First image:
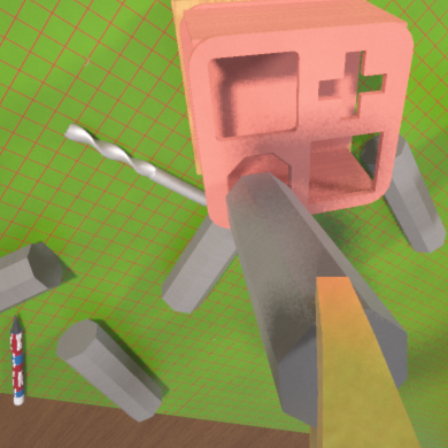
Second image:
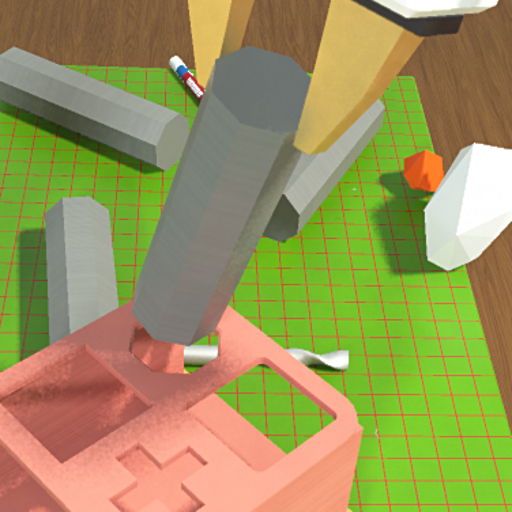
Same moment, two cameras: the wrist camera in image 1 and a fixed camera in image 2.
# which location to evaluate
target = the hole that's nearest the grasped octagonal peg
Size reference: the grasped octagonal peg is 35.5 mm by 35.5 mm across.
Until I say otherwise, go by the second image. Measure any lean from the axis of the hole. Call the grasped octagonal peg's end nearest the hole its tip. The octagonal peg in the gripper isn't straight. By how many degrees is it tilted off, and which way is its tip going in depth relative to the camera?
13°, tip away from the camera
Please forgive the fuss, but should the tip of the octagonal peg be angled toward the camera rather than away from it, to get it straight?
Yes
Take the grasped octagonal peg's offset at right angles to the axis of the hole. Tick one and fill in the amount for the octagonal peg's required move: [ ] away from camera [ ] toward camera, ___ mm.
Toward camera, 6.1 mm
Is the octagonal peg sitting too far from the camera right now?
Yes
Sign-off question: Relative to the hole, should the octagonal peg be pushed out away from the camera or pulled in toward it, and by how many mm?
In toward the camera, 6.1 mm
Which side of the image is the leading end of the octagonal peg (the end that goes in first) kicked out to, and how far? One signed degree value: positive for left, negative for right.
12°
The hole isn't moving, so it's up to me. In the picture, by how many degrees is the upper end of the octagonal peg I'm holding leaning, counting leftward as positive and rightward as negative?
-12°
